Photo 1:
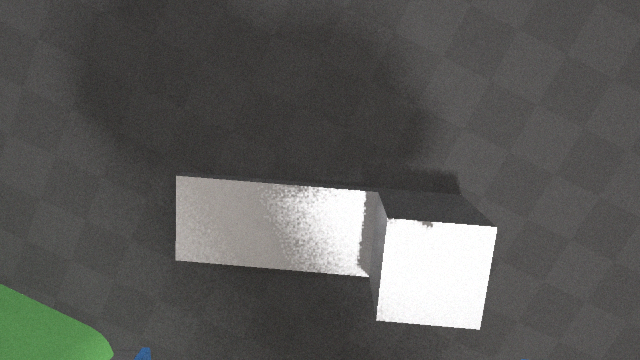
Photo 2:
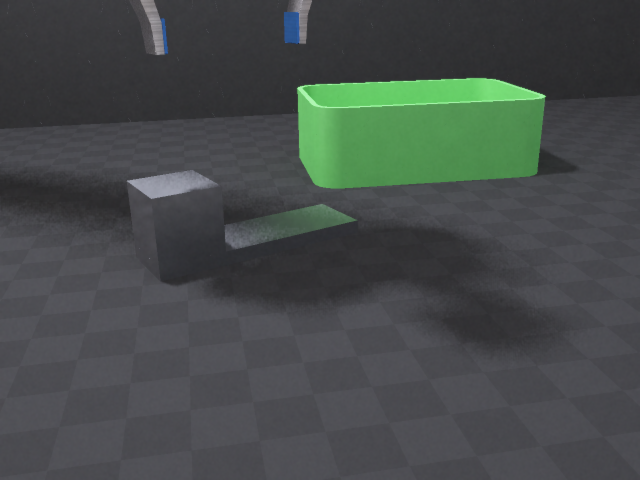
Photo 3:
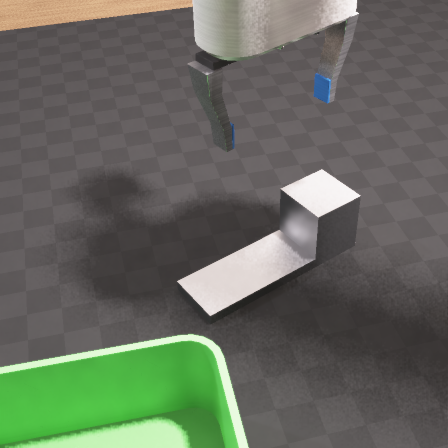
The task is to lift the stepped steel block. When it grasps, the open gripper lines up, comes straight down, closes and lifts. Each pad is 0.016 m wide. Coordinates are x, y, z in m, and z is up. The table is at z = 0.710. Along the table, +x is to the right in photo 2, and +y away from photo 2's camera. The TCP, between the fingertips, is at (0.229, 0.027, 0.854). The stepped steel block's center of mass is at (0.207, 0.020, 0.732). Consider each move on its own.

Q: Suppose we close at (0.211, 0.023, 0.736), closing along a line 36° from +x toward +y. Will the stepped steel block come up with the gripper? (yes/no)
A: no

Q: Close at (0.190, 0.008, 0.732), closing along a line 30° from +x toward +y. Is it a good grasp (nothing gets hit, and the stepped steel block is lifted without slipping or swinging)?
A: Yes

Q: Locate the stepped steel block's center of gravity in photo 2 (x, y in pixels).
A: (208, 225)

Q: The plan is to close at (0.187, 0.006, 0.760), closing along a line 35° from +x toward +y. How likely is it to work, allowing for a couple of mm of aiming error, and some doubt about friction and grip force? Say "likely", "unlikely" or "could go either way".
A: could go either way

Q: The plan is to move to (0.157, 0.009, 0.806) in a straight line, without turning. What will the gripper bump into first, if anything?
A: Nothing

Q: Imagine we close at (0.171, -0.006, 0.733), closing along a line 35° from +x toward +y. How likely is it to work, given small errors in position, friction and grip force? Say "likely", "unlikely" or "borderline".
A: likely

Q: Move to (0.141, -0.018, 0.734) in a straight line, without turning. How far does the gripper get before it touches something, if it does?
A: About 0.112 m

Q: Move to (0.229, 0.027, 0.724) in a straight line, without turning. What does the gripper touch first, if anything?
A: The stepped steel block
